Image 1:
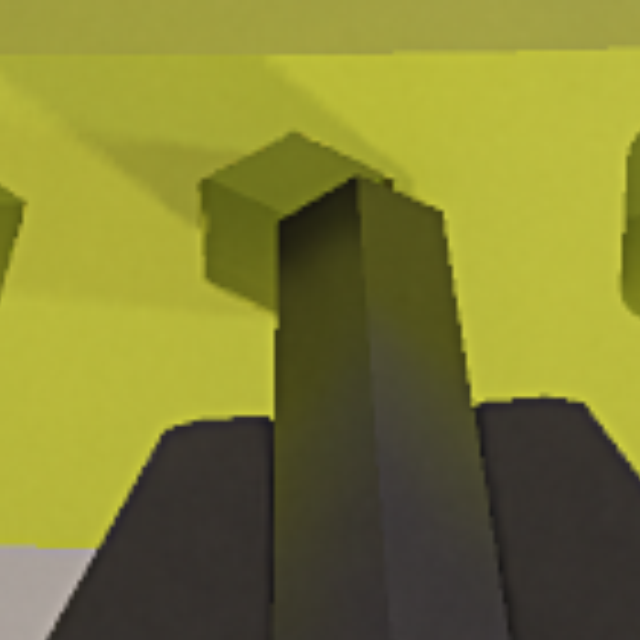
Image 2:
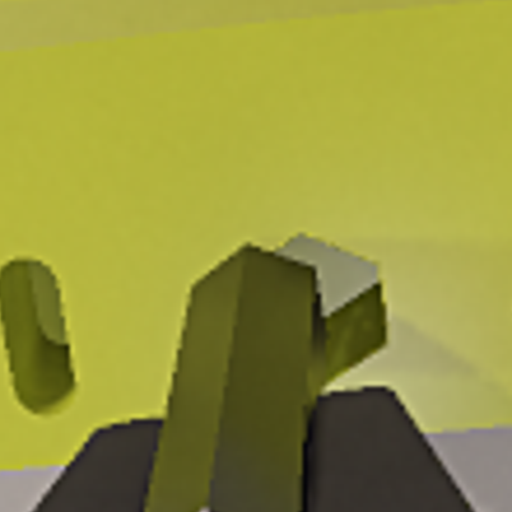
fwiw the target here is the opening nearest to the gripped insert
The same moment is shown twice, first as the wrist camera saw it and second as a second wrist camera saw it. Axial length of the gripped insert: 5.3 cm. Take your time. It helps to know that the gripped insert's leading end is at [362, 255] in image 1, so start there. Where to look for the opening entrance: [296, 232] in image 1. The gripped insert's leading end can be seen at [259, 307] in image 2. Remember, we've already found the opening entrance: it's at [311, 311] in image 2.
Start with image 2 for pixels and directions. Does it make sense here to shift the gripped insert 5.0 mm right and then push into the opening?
Not yet. Twist the gripped insert 3° clockwise, as seen from its back end. Then make that move, and push it straight in.
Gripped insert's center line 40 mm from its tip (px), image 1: [386, 594]
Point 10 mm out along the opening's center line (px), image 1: [297, 299]
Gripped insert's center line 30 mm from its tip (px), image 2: [241, 450]
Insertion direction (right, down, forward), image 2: [0.00, -0.44, 0.90]
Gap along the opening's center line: 1.1 mm
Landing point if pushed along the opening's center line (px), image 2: [260, 302]
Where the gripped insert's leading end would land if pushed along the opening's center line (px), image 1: [361, 248]
